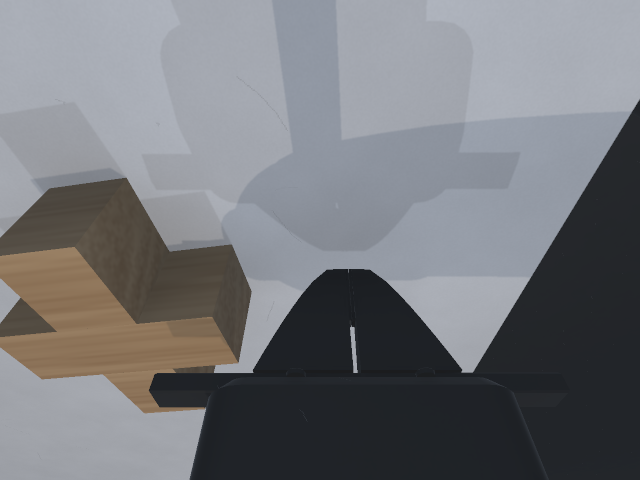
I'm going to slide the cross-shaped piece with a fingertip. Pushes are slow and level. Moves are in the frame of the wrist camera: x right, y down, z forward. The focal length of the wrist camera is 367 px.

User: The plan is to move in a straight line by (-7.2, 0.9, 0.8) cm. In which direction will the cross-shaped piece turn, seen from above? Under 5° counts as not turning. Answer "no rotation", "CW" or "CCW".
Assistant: no rotation

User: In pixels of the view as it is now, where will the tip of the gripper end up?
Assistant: (169, 292)

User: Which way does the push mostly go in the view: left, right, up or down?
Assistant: left

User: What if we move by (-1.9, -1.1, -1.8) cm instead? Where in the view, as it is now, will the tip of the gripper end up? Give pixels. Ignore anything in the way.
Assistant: (296, 245)

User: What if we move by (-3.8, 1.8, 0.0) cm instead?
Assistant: (249, 319)
